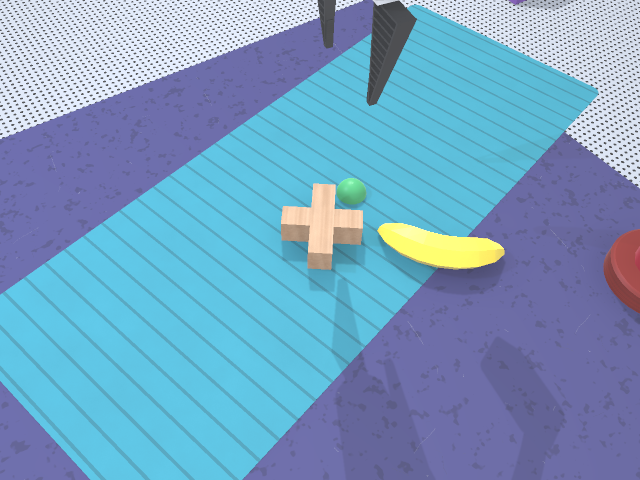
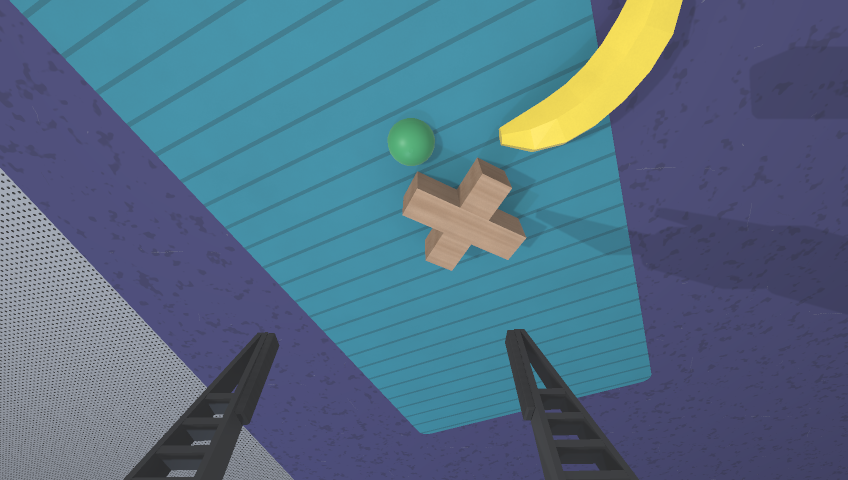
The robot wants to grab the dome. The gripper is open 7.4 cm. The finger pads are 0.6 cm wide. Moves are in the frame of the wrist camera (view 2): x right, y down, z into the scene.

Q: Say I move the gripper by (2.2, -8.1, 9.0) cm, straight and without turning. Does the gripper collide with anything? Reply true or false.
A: false

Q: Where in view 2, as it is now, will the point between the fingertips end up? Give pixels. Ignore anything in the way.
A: (444, 154)
